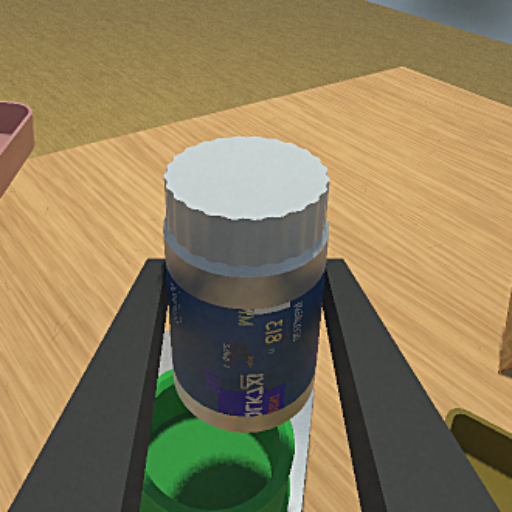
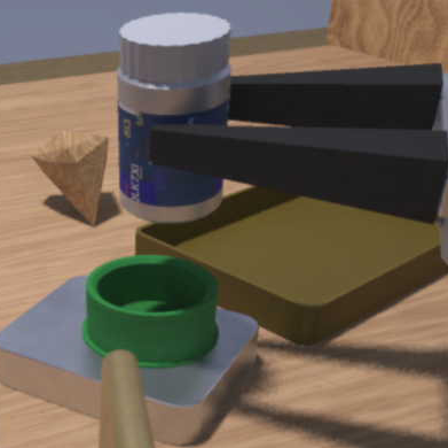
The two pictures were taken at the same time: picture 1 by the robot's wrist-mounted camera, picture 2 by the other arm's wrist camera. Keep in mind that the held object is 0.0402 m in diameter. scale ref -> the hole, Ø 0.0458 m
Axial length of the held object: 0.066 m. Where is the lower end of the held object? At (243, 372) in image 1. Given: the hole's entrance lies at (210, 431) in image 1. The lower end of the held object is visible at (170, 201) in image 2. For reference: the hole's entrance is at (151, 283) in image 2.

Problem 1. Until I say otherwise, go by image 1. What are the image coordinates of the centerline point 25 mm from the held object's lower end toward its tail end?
(244, 306)
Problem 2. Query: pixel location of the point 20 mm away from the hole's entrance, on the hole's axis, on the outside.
(216, 389)
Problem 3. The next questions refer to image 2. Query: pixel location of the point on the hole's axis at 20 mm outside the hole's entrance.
(153, 238)
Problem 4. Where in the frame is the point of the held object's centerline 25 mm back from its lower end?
(171, 141)
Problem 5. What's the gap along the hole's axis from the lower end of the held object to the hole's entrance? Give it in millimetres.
33.9 mm
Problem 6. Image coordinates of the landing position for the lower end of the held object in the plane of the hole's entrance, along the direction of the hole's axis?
(166, 277)
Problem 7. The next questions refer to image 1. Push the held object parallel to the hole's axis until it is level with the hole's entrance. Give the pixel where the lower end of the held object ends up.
(231, 446)
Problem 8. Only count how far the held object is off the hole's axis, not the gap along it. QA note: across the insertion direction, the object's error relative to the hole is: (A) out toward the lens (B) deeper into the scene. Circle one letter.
A
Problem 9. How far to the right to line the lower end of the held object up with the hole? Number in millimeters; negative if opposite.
-7.1
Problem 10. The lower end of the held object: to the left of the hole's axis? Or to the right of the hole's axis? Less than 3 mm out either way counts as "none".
right
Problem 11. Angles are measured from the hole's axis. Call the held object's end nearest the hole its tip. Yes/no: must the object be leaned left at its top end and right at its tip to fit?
no
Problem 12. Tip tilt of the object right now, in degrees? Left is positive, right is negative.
-6°
